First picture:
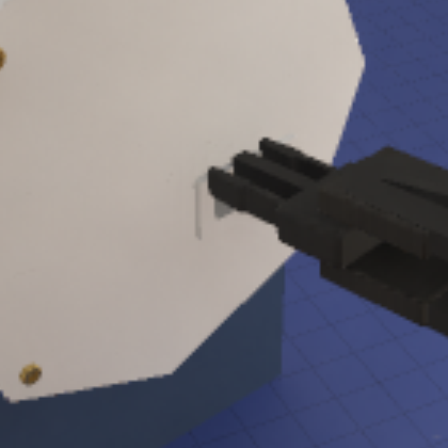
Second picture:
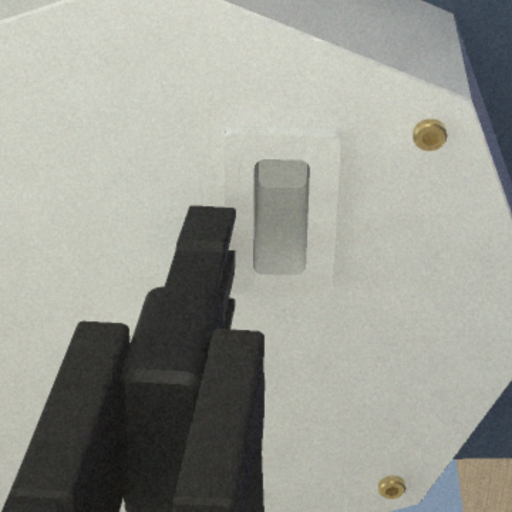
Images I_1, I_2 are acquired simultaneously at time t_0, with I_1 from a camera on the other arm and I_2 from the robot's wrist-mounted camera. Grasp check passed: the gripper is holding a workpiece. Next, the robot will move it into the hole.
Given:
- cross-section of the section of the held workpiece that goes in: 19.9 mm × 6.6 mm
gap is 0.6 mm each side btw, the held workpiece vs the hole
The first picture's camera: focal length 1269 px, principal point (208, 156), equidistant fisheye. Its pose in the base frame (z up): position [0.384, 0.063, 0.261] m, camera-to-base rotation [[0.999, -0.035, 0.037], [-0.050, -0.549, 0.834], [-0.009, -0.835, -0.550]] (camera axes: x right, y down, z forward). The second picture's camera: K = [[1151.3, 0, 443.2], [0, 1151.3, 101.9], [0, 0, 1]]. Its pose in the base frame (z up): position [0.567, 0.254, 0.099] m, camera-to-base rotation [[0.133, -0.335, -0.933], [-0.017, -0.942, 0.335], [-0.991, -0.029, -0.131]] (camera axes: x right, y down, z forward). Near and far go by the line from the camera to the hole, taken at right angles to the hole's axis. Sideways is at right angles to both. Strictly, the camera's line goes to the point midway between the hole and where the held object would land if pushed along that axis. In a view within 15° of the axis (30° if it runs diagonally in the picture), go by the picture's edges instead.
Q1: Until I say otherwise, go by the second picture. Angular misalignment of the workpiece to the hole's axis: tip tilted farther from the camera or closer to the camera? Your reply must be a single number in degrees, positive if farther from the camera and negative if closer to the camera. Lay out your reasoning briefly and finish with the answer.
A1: If it were straight, the workpiece would be seen about 41° from end-on
It's seen about 37° from end-on
Its tail end leans 41 - 37 = 4° closer to the camera, so its tip points farther from the camera
=> 4

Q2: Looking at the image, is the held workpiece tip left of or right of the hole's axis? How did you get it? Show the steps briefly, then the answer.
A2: Tip at (212, 258), hole at (280, 219)
Gap along the axis ≈ 2.0 mm
Pushed straight in, it lands at (213, 249)
Its miss has a component of 64.8 px left
Scale that way ≈ 6.97 px/mm
Offset = 64.8 / 6.97 = 9.3 mm
=> left

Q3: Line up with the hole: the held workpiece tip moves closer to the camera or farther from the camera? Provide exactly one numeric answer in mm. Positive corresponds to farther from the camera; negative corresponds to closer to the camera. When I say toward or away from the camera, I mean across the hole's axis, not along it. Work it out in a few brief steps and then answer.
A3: The second picture: tip at (212, 258), hole at (280, 219)
The first picture: tip at (237, 165), hole at (250, 188)
Let g be the gap along the axis, d the offset away from the second picture's camera, and s the offset to the right in the second picture
s ≈ -9.3 mm
In the second picture it looks 5.8 mm out along the axis: 0.62 g + 0.78 d + 0.03 s = 5.8
In the first picture it looks -5.0 mm out along the axis: 0.8 g - 0.44 d + 0.41 s = -5.0
Solving: g = 2.0 mm, d = 6.2 mm
=> -6.2
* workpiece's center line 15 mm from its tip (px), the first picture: (289, 189)
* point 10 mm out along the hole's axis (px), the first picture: (281, 208)
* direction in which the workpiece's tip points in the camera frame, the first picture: [-0.70, -0.32, 0.64]
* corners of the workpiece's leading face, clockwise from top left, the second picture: (189, 205), (235, 207), (235, 308), (190, 306)
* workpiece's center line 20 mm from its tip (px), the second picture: (188, 349)
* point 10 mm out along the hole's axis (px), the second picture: (279, 264)
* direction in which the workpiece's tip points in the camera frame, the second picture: [-0.02, -0.47, 0.88]
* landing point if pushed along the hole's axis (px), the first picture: (231, 162)
